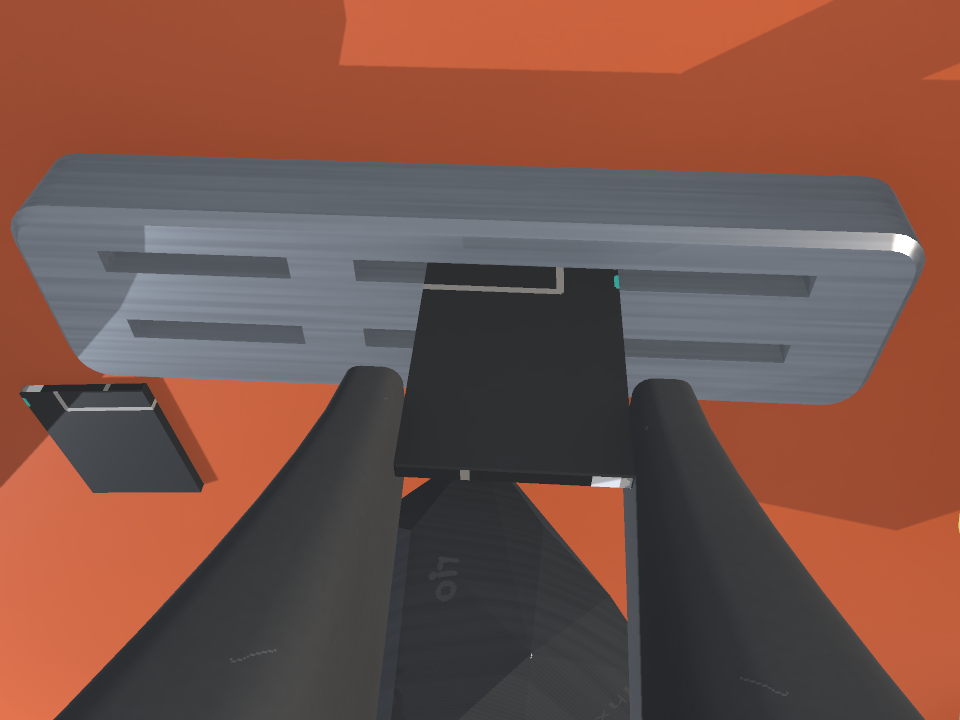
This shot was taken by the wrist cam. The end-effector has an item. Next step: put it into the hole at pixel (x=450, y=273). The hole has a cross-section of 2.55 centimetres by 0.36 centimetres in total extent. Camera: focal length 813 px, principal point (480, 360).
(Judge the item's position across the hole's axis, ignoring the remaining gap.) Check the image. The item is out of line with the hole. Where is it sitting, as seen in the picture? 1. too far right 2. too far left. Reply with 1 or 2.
1
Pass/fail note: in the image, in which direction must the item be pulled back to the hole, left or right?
Left
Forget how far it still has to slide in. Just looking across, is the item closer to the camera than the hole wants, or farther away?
closer
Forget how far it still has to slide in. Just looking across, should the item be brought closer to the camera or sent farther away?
farther away
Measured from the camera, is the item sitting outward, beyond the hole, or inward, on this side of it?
Inward
